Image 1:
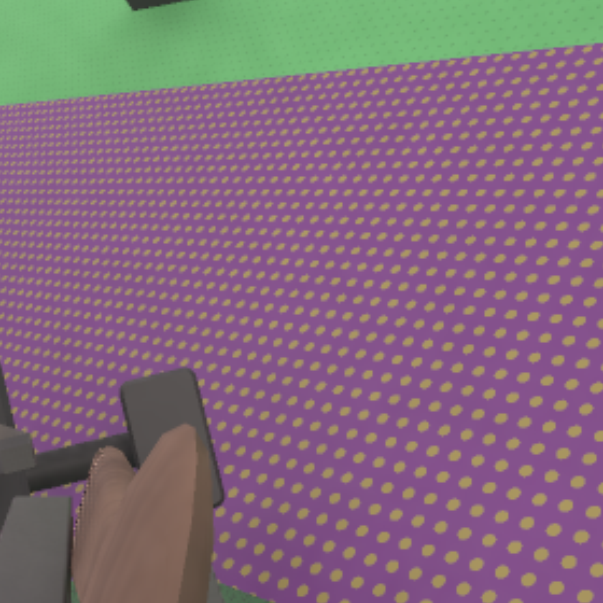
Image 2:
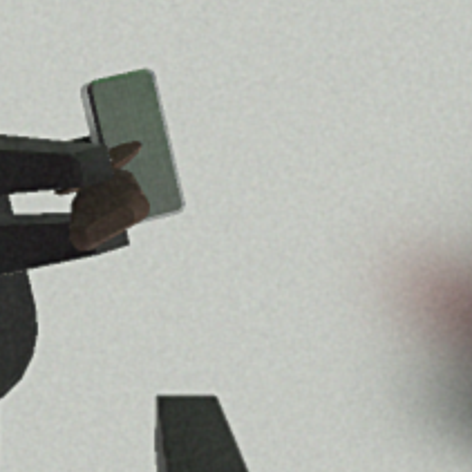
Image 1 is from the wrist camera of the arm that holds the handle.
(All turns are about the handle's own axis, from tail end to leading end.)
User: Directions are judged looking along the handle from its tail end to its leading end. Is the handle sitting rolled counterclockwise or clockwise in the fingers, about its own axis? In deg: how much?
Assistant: Clockwise, 16°

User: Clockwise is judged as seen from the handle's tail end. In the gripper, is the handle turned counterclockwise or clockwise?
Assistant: Clockwise

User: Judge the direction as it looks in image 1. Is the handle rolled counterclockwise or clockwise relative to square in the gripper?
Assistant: Clockwise
